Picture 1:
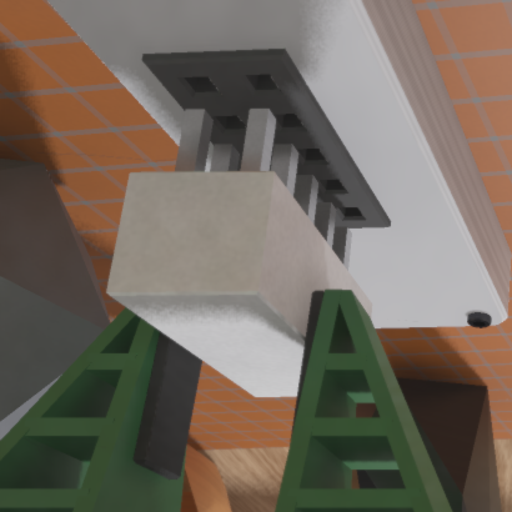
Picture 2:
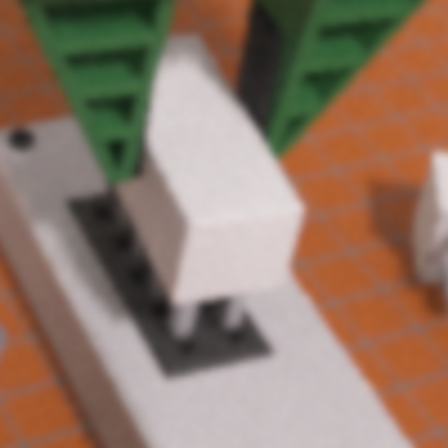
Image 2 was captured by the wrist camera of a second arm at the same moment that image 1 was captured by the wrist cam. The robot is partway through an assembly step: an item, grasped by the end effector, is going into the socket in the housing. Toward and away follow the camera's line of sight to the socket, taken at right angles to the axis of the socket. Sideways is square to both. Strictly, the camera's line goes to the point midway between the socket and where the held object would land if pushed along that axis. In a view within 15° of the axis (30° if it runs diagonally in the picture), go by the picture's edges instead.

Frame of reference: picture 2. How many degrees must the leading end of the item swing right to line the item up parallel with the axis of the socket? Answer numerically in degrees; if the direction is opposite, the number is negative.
1.7
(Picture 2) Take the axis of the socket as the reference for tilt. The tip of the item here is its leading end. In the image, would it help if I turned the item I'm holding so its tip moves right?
Yes
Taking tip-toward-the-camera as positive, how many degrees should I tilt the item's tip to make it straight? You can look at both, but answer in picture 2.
2.2 degrees
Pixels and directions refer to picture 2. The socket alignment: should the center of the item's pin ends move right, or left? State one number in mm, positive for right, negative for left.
0
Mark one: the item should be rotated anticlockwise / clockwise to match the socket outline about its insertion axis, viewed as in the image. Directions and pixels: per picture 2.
anticlockwise
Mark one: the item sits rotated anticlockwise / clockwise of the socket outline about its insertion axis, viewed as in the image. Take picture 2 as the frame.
clockwise
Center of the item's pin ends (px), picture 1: x=279, y=179
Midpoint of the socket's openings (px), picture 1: x=283, y=157
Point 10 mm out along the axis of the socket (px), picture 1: x=273, y=218
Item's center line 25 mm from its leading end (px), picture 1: x=257, y=344
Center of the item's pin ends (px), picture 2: x=167, y=251
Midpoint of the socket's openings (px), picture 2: x=165, y=270
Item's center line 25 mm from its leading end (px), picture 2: x=192, y=128
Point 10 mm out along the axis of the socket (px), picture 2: x=173, y=221
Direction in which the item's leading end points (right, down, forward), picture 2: [-0.11, 0.75, 0.66]
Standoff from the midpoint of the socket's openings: 4 mm
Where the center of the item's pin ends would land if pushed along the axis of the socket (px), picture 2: x=164, y=269
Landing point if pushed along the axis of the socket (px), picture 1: x=283, y=157
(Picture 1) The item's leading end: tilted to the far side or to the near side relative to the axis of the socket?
Near side
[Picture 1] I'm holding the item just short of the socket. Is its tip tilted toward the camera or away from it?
Toward the camera.
